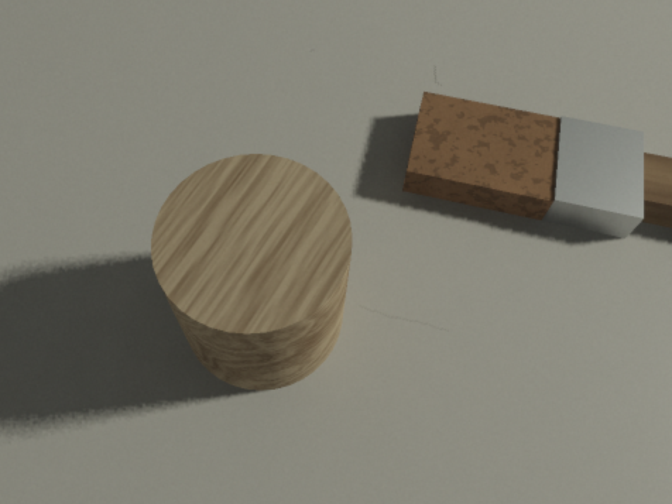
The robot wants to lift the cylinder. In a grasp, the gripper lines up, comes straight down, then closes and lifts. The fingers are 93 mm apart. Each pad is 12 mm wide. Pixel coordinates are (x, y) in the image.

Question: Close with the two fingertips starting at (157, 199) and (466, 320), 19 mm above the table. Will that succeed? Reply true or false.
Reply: true
